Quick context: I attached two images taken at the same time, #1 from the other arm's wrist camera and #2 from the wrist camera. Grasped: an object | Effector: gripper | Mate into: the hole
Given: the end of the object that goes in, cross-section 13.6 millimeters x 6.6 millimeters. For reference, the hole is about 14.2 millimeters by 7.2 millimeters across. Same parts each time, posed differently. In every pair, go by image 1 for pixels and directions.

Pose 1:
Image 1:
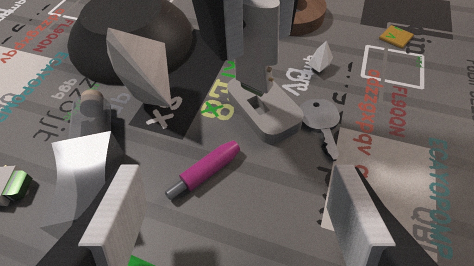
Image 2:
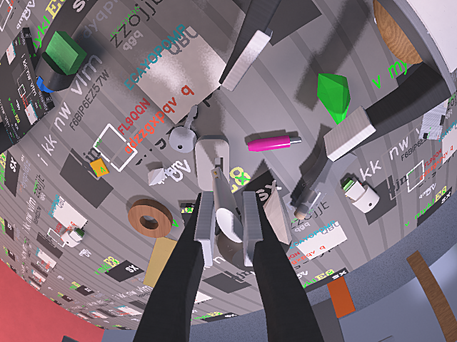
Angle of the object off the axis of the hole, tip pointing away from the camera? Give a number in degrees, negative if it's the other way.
9
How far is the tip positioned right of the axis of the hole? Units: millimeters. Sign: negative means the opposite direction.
-2
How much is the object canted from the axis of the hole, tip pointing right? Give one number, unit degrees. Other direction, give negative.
3
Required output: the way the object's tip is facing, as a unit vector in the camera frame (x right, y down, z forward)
[0.10, 0.46, 0.88]

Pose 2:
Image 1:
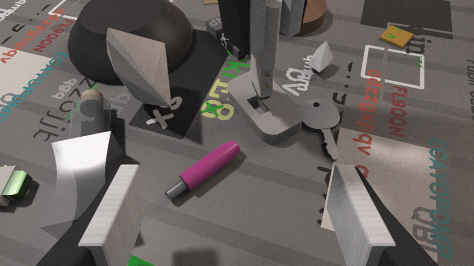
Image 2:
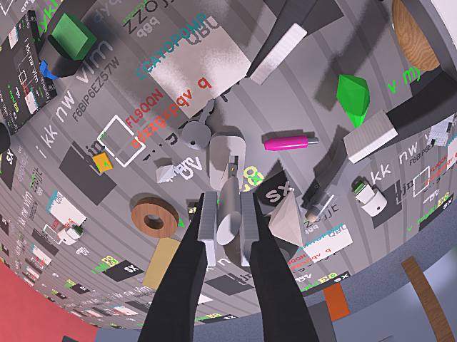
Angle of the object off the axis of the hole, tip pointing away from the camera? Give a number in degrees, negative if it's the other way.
0
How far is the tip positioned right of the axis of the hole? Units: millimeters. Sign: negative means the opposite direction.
1
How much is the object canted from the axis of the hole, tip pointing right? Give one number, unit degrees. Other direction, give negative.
0
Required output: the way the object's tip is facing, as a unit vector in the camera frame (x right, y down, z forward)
[0.03, 0.59, 0.81]

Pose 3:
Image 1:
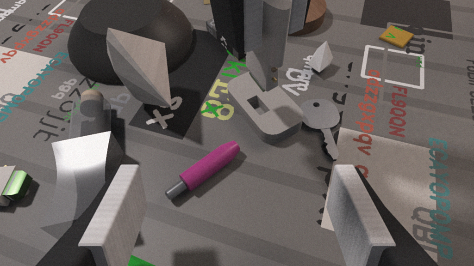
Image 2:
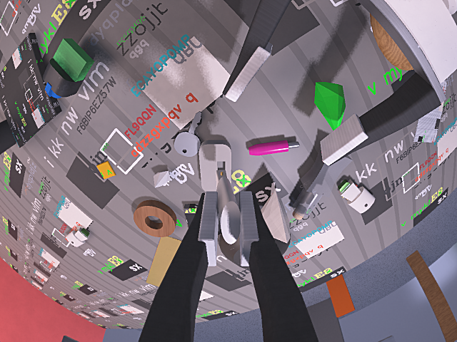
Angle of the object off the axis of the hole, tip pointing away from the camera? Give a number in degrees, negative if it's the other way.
12
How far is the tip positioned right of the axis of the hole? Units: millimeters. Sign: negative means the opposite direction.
1
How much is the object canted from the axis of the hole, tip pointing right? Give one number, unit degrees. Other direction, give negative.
0
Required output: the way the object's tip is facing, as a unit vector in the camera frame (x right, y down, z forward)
[0.05, 0.40, 0.91]

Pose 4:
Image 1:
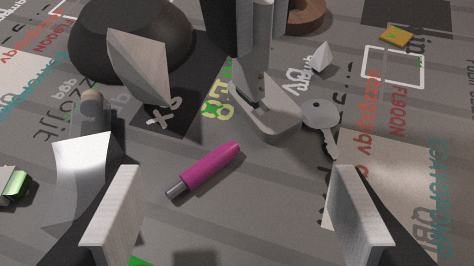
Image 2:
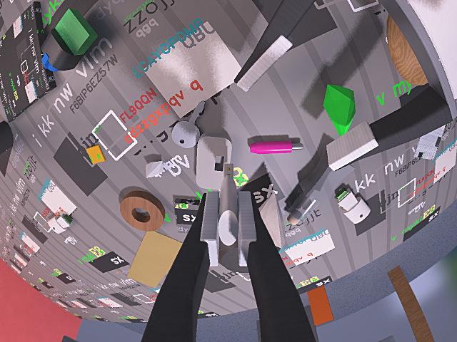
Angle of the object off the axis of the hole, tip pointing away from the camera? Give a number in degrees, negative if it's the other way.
0
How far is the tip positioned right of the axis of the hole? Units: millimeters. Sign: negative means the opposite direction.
-6
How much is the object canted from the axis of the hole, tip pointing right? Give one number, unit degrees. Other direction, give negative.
0
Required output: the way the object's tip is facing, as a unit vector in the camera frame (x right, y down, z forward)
[0.03, 0.59, 0.81]

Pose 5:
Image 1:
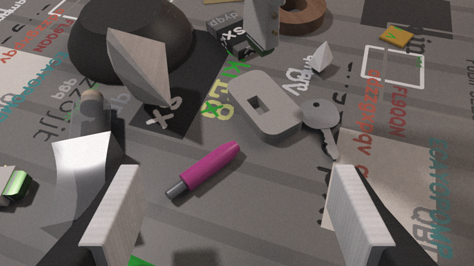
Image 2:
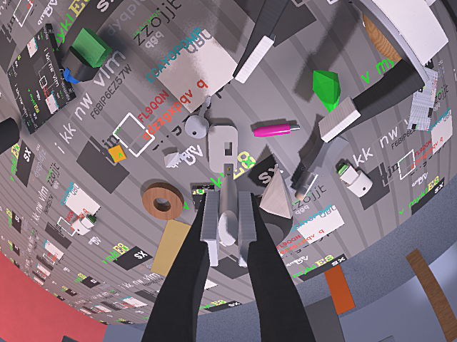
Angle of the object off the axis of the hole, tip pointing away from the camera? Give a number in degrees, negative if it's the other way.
0
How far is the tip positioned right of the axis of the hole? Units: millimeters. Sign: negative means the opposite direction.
0
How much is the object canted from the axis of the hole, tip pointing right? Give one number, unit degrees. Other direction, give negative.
0
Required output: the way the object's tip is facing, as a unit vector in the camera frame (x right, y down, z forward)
[0.03, 0.59, 0.81]

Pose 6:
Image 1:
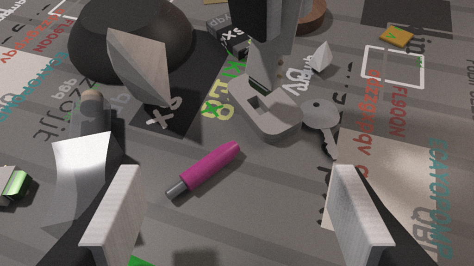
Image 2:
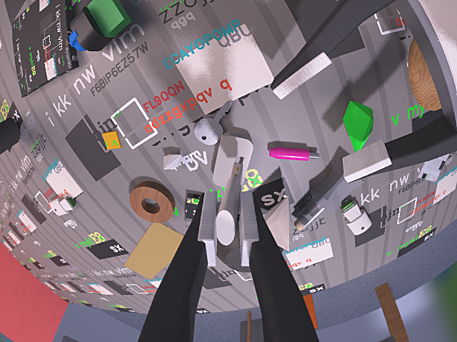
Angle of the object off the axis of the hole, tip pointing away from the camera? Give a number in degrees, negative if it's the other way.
-5
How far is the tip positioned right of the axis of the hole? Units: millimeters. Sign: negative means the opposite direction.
1
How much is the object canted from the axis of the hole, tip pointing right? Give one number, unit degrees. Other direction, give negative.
-4
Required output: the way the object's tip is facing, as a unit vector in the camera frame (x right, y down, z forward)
[-0.05, 0.65, 0.76]
